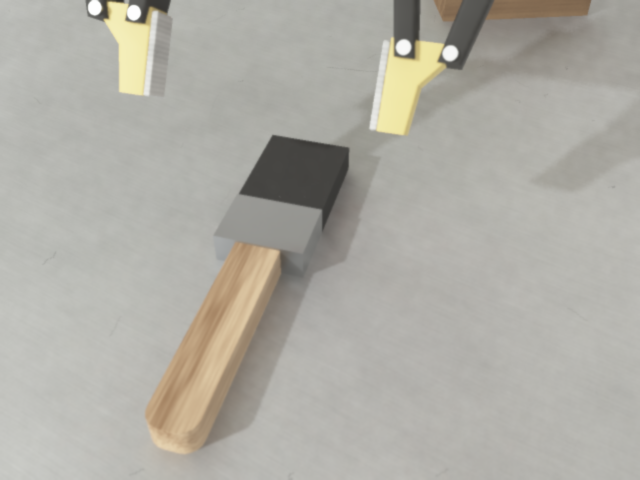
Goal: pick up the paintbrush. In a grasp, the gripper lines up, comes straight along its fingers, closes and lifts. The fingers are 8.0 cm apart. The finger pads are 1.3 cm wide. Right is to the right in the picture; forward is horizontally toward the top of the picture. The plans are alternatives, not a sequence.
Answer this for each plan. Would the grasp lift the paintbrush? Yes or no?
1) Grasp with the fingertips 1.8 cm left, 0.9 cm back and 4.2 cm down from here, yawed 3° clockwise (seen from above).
No
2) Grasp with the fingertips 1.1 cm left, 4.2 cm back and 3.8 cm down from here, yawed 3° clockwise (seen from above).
No
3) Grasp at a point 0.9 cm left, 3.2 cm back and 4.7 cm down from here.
Yes
